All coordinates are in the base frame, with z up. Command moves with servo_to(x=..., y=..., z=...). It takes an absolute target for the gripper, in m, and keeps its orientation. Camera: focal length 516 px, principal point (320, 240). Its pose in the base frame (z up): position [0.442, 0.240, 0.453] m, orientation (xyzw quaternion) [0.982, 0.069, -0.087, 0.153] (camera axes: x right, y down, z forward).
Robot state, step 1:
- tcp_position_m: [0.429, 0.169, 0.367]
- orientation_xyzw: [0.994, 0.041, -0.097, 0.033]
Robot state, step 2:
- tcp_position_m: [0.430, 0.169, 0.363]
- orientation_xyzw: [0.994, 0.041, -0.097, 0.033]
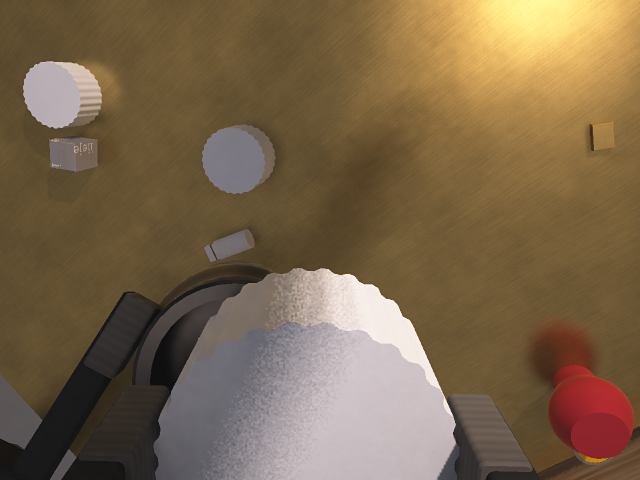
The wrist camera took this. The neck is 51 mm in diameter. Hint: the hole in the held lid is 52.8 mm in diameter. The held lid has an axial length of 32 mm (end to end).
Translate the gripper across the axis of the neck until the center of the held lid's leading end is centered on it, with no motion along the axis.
servo_to(x=0.413, y=0.167, z=0.370)

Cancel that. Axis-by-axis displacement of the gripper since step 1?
[0.001, 0.000, -0.004]

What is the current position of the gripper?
[0.430, 0.169, 0.363]

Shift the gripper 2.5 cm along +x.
servo_to(x=0.455, y=0.169, z=0.363)
